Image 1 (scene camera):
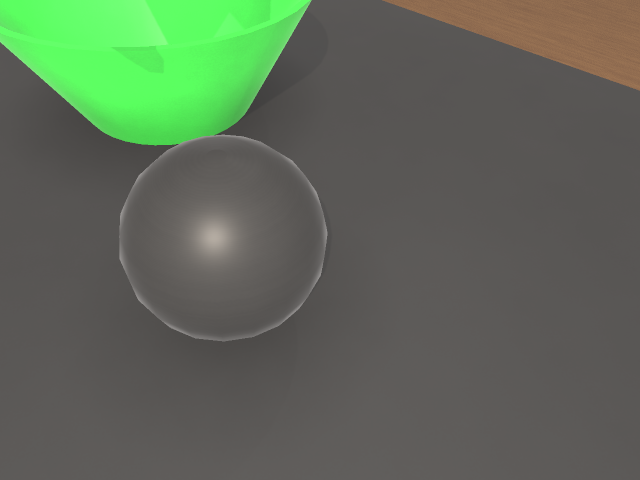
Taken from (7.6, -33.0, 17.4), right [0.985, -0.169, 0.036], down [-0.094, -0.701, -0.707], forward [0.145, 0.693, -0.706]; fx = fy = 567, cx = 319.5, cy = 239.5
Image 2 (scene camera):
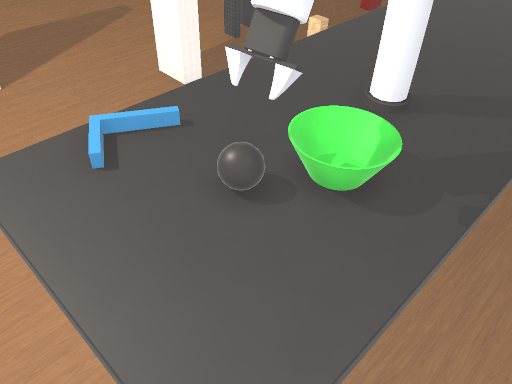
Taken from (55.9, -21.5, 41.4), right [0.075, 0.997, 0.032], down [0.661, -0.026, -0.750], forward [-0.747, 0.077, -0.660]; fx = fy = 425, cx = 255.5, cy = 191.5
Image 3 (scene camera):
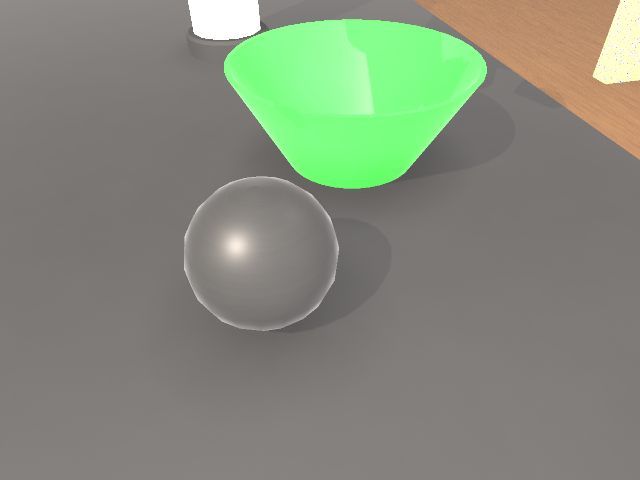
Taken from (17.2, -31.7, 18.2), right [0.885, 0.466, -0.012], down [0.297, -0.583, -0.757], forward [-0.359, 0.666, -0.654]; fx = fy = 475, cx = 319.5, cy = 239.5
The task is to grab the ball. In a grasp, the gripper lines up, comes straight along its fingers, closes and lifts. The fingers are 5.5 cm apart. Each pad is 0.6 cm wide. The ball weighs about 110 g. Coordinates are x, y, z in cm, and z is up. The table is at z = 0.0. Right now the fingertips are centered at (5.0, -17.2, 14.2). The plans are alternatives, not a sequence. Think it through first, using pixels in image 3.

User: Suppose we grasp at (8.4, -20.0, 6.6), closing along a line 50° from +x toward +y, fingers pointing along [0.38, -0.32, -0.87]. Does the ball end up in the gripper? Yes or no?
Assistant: Open fingertips: (191, 240) and (327, 206)
Their height above the table: 6.6 cm
Way in: clear.
The fingers overlap it by 0.3 cm from their tips.
They meet a corner or a slope.
That's too steep for friction to hold.
Answer: No

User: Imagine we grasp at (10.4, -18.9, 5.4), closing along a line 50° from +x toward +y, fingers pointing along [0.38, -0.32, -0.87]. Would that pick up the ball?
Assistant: Open fingertips: (256, 262) and (381, 227)
Their height above the table: 5.4 cm
Way in: a finger hits the ball at (247, 230).
Answer: No
